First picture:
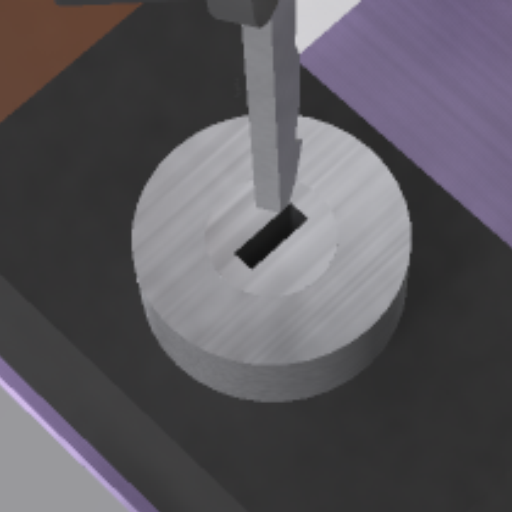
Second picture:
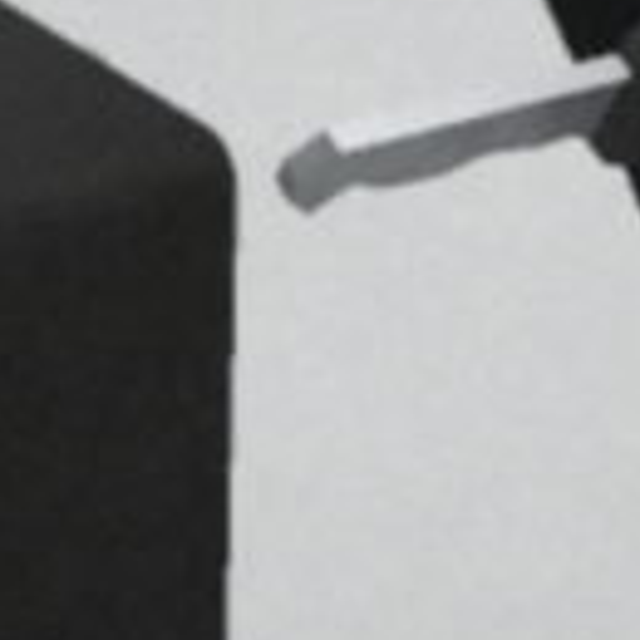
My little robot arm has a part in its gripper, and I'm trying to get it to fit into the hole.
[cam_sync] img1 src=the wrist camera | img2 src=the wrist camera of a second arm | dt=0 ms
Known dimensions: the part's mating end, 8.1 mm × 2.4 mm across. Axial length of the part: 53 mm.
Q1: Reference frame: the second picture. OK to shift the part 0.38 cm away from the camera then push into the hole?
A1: Not yet. Roll the part 30° clockwise, as seen from its back end. Then make that move, and slide it straight in.
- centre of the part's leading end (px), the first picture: (280, 189)
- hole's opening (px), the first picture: (271, 236)
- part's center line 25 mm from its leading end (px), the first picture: (272, 28)
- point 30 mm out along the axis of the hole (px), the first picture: (261, 67)
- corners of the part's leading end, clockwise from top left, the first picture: (271, 175), (295, 181), (288, 203), (264, 197)
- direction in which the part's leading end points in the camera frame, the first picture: [0.01, 0.27, 0.96]
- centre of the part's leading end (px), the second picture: (285, 181)
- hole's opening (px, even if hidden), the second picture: (84, 230)
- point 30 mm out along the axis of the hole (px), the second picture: (403, 146)
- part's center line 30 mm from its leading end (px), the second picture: (572, 105)
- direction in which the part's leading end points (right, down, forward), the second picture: [-0.82, 0.11, -0.57]
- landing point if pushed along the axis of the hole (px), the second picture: (108, 227)
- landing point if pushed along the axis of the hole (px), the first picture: (283, 267)
